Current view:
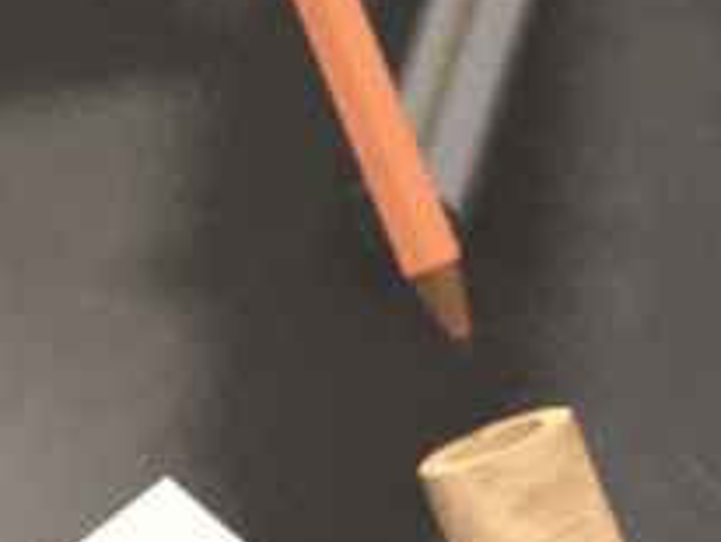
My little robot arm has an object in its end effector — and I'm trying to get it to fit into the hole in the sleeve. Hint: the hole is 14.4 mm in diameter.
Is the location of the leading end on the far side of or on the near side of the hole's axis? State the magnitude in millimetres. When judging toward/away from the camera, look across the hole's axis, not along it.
Hard to tell from this view: somewhere between 8.0 mm to the near side and 4.0 mm to the far side. I'd look again from closer, or from another side.
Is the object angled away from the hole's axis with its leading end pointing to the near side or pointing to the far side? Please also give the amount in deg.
0°
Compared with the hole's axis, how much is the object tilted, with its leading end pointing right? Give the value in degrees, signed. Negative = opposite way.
0
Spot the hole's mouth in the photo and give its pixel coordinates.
[495, 441]
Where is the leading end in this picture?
[471, 359]
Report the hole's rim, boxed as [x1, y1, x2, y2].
[446, 419, 544, 462]
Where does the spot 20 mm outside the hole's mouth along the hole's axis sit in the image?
[440, 305]
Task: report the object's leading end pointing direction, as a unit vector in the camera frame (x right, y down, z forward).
[0.37, 0.93, 0.07]
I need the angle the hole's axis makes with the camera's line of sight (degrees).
79
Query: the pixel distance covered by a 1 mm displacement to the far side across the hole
1.4
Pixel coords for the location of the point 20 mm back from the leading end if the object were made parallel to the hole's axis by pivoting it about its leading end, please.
[416, 223]
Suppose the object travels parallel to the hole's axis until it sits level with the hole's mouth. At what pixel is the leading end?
[503, 439]
